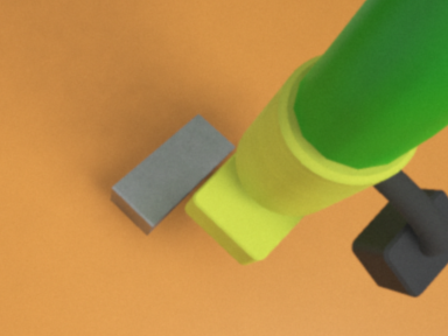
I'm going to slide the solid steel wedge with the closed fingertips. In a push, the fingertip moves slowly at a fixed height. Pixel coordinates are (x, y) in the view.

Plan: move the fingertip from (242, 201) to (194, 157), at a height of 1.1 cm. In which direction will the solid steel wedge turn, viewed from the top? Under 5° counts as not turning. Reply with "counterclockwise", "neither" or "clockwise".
counterclockwise
